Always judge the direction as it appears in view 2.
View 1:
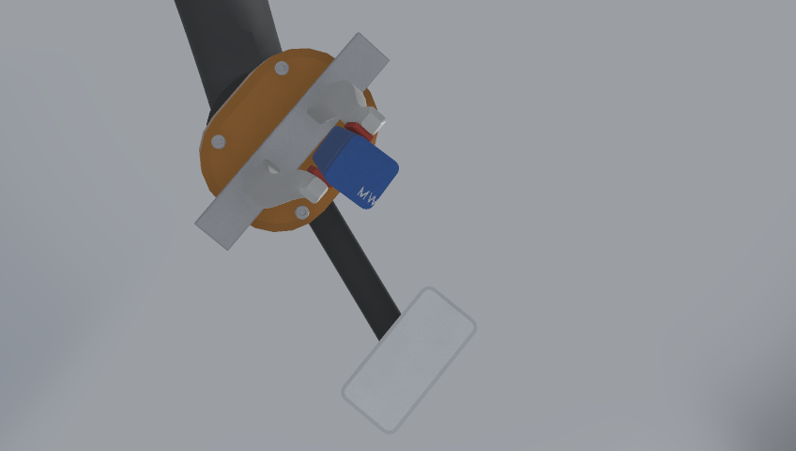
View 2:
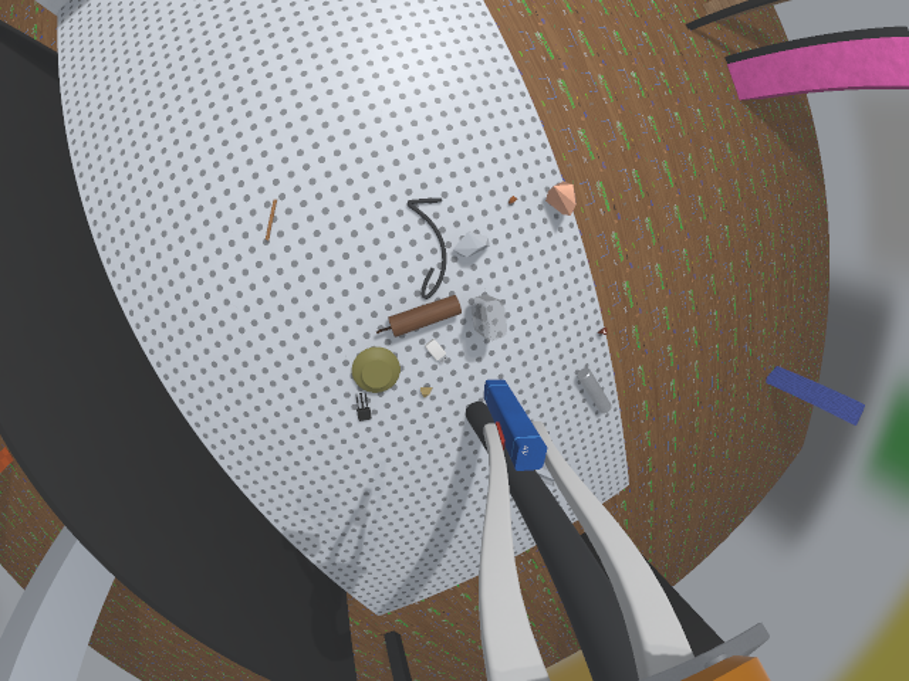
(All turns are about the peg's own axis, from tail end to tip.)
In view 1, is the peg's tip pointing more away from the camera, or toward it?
toward
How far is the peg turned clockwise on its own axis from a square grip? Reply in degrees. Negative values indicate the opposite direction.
4
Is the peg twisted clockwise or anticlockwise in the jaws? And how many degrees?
clockwise, 4°
